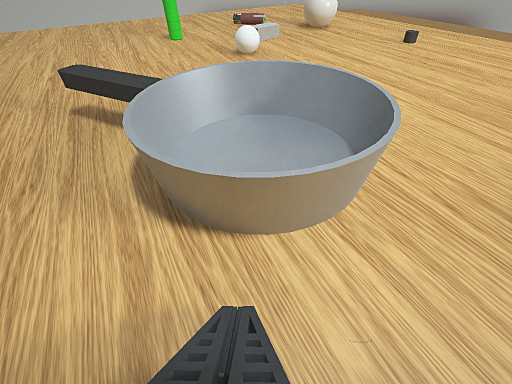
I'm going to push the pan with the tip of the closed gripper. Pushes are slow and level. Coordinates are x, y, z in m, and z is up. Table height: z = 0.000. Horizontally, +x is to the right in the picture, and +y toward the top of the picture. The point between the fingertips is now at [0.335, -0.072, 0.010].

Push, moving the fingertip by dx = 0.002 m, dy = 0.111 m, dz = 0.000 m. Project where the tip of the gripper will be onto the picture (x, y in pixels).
[249, 154]

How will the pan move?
It slides along with almost no turn.

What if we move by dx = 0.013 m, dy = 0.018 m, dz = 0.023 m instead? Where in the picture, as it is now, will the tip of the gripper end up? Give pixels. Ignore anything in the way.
[271, 243]
